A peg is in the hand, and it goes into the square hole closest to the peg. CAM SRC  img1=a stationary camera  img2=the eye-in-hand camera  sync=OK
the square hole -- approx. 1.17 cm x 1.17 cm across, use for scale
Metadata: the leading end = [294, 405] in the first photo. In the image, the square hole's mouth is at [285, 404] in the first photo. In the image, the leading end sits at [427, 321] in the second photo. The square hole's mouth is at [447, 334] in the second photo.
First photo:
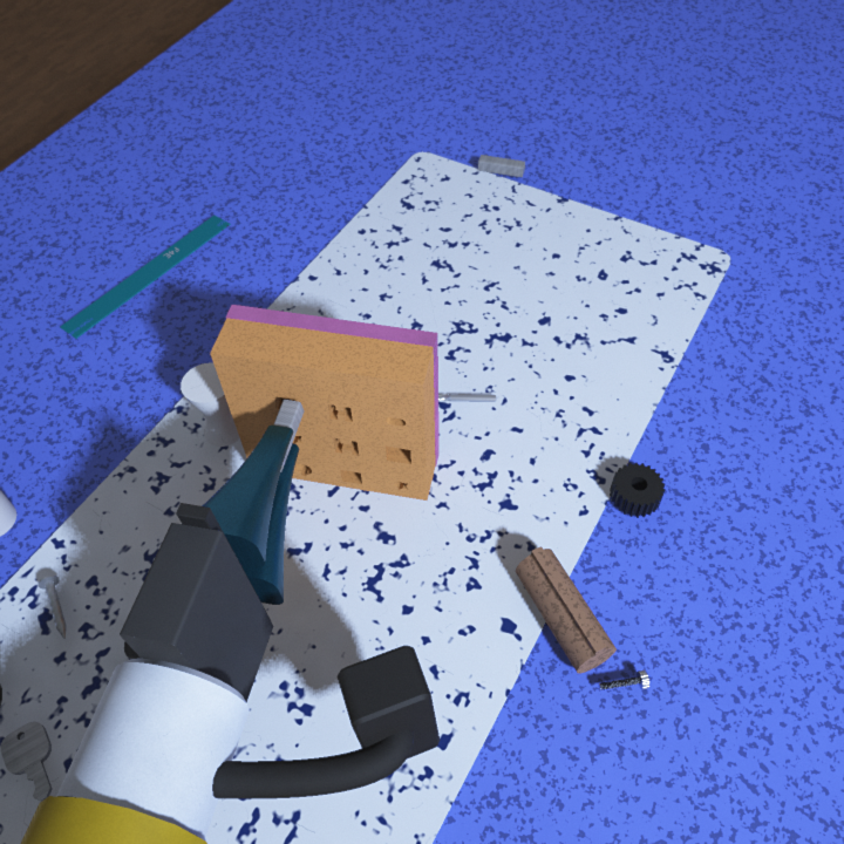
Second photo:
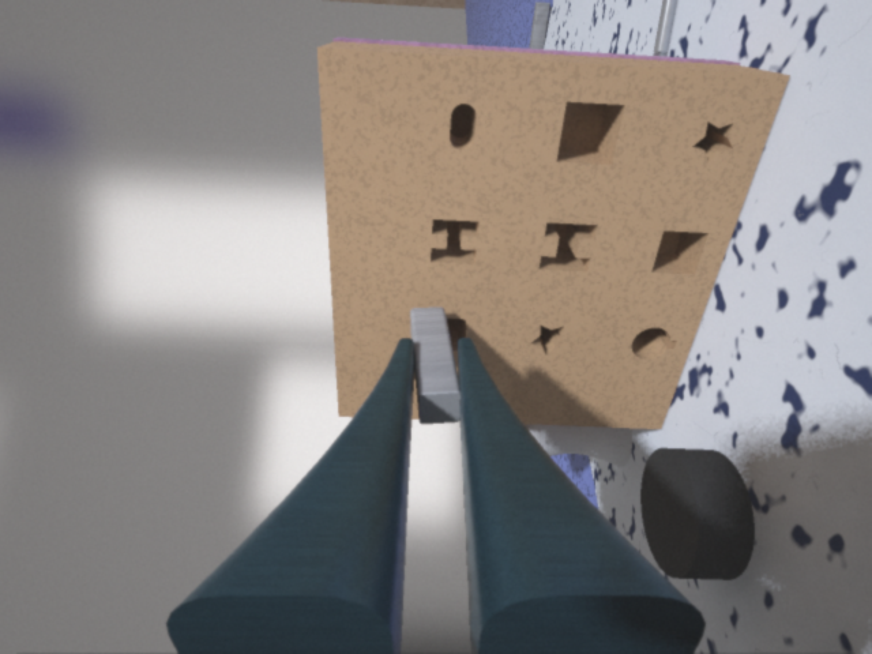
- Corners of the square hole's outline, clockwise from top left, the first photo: [274, 396], [294, 399], [297, 412], [277, 409]
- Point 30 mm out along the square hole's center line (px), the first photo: [268, 448]
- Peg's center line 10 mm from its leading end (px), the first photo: [288, 420]
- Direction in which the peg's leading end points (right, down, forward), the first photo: [0.24, -0.83, 0.50]
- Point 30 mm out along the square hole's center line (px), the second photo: [449, 394]
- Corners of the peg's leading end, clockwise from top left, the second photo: [410, 307], [444, 306], [444, 334], [410, 336]
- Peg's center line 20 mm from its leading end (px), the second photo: [433, 362]
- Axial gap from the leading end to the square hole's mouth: 4.0 mm
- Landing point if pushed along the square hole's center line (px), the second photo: [427, 314]
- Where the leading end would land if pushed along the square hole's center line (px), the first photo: [296, 399]
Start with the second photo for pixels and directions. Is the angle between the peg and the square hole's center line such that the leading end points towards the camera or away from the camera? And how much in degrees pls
3 degrees towards
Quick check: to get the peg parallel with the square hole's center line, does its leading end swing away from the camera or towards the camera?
Away
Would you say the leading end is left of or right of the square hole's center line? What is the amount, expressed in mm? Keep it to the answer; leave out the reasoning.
6.1 mm left
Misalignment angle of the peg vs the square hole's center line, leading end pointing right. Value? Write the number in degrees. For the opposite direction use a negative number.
-5
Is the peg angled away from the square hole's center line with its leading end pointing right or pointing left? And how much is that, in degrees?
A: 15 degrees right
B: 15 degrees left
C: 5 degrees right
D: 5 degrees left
D
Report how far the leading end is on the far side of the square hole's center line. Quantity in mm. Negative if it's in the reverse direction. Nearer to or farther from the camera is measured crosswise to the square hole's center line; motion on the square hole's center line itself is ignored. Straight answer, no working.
-7.3
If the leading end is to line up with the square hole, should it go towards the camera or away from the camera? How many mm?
7.3 mm away
